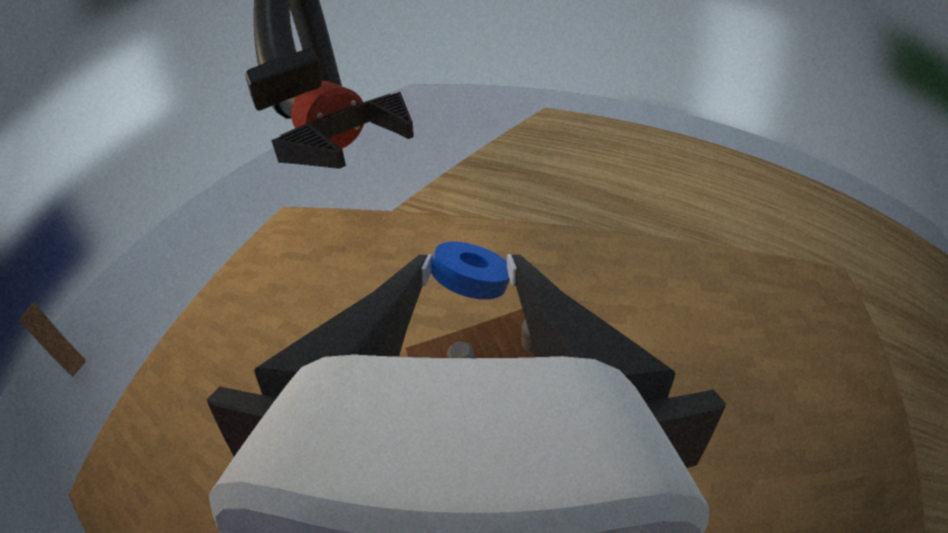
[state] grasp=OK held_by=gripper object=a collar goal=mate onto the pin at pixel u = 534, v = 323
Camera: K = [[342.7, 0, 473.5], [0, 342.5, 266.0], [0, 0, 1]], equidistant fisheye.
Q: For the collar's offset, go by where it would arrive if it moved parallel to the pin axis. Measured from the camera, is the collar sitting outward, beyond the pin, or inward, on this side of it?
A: Outward

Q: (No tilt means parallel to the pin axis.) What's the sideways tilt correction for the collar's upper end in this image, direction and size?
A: Left, 22°

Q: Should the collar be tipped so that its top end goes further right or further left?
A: left

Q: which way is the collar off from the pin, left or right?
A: left

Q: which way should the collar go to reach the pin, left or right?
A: right

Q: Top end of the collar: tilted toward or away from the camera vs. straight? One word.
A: away

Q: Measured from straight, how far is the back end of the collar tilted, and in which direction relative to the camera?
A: 17°, away from the camera

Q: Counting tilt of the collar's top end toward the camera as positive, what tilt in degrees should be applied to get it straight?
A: 17°
